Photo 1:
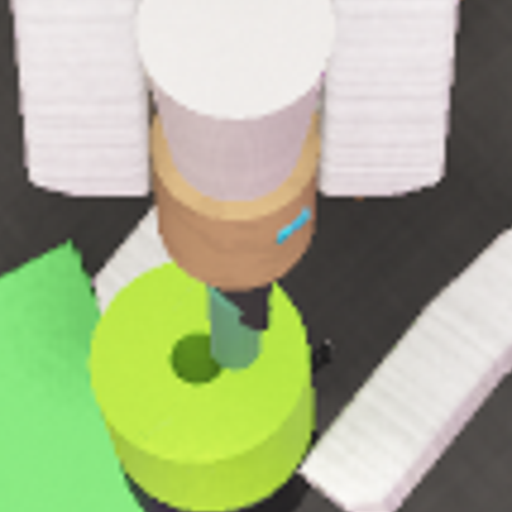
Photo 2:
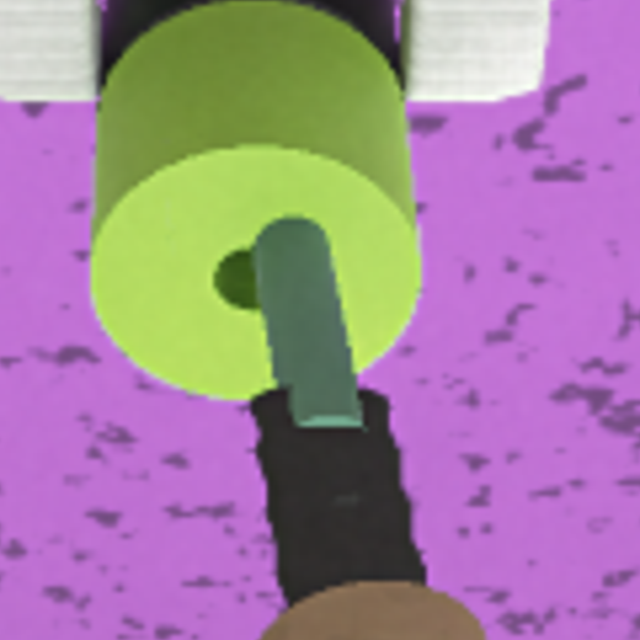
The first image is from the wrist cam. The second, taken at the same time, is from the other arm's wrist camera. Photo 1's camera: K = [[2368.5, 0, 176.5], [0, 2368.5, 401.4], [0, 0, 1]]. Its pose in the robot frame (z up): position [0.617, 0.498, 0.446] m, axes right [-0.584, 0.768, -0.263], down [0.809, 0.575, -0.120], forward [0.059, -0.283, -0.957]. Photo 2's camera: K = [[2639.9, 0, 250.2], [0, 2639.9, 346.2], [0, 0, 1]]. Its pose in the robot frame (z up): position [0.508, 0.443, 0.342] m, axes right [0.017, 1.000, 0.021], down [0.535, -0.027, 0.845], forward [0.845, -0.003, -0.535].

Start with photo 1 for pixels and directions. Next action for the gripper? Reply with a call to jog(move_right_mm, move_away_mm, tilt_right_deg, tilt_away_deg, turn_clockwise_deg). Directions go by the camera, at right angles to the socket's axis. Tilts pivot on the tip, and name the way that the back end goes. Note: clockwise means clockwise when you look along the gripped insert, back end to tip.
jog(-3.1, -0.2, -3, 4, 0)

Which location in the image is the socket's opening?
(198, 358)

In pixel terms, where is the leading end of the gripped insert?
(235, 347)

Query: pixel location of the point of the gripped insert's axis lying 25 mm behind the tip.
(235, 238)

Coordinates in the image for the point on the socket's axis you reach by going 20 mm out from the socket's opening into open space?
(175, 260)

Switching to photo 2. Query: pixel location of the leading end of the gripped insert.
(290, 244)

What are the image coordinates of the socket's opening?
(255, 279)

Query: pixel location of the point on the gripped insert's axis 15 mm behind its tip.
(326, 440)

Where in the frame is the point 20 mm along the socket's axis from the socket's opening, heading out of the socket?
(262, 549)

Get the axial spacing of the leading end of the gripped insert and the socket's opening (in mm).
0.3

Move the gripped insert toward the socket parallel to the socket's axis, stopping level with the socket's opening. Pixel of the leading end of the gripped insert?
(289, 241)

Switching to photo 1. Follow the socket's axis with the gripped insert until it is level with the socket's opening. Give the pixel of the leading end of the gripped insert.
(235, 348)

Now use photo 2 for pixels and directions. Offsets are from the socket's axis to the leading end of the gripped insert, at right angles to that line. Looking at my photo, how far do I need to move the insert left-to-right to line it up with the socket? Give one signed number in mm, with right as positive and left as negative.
-1.9 mm

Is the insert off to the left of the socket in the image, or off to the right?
It's off to the right.
